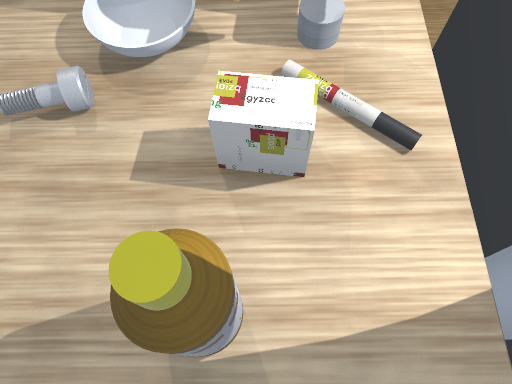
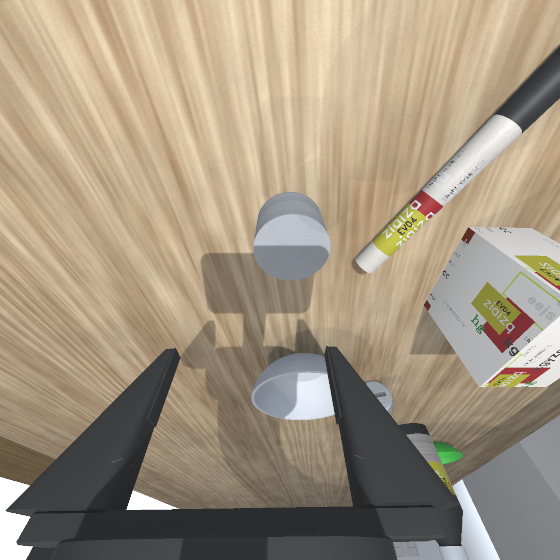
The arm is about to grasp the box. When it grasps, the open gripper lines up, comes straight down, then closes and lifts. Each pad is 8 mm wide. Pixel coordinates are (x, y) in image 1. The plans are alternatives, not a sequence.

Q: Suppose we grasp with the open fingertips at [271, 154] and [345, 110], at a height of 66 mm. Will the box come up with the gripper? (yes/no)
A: no

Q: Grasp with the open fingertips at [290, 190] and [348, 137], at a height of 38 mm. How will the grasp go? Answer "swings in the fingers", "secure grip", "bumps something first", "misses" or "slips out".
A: misses

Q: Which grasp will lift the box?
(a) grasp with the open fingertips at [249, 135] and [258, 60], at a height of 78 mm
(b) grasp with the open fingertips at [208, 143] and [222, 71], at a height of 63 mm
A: (b)

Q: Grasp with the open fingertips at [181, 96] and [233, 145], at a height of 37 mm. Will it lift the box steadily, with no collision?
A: No.

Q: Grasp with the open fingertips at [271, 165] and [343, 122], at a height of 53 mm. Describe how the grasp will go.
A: It slips out as the fingers close.

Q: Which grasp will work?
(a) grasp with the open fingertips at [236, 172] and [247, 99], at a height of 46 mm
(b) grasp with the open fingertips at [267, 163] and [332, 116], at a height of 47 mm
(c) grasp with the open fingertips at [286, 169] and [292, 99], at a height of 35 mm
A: (c)
